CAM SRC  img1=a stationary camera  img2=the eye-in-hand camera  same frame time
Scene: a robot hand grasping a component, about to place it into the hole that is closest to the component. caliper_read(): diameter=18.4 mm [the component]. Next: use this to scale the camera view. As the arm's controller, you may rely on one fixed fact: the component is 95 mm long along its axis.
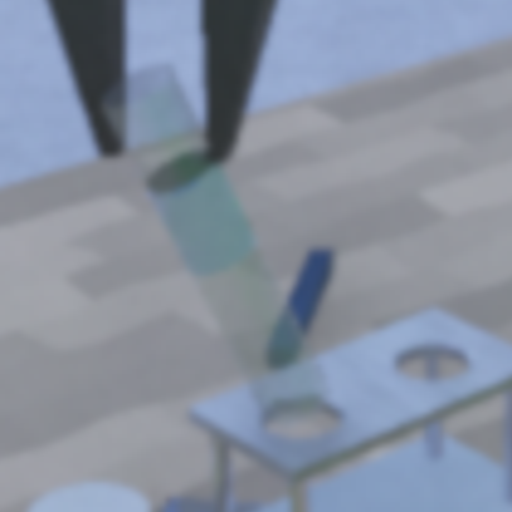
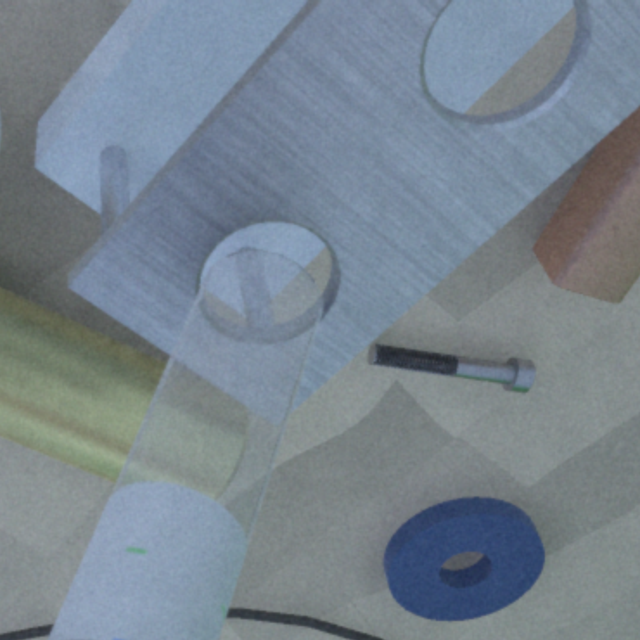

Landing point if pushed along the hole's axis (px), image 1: (298, 416)
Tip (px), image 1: (297, 405)

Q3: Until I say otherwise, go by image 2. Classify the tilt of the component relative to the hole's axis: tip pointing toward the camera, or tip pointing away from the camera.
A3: Toward

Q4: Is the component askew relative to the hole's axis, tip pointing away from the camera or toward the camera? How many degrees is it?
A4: Toward, 3°
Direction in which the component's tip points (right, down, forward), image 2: [0.33, -0.73, 0.60]
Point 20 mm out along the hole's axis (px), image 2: (285, 360)
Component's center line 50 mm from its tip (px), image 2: (168, 548)
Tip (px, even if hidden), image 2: (263, 296)

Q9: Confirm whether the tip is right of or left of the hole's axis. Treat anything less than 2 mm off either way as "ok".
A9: ok
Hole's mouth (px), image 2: (267, 285)
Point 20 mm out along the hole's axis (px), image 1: (299, 346)
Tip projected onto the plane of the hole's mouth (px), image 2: (260, 285)

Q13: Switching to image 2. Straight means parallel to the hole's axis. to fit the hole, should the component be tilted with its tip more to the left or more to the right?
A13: left

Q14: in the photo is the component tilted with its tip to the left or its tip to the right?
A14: right
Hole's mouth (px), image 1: (302, 416)
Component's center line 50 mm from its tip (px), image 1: (216, 244)

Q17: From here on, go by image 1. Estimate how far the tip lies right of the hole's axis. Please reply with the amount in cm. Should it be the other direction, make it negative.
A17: -0.10

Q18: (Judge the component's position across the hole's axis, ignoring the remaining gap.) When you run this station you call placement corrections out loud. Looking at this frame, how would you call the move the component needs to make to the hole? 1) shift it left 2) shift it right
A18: 2
